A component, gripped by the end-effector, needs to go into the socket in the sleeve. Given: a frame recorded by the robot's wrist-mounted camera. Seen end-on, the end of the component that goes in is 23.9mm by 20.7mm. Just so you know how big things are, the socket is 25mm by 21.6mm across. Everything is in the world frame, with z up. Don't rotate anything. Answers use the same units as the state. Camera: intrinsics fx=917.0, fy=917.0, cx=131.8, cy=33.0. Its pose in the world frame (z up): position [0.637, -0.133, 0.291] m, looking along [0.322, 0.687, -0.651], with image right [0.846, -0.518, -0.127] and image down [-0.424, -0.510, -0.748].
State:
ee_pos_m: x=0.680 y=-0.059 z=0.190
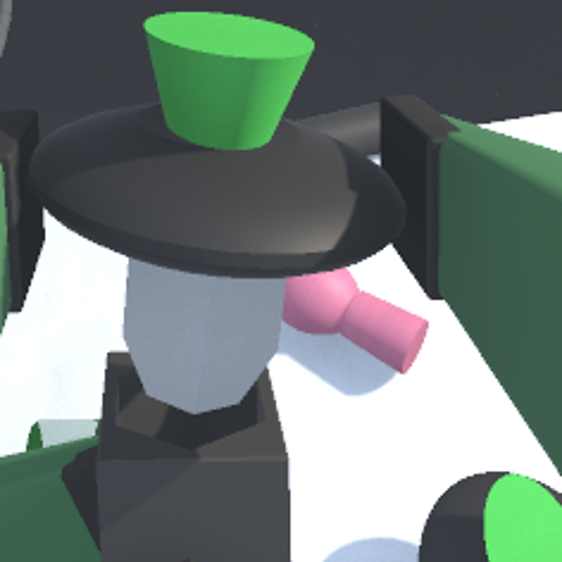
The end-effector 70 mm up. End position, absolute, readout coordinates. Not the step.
x=0.680 y=-0.059 z=0.260
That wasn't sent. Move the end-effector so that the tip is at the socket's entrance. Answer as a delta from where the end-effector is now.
x=0.001 y=0.003 z=-0.009
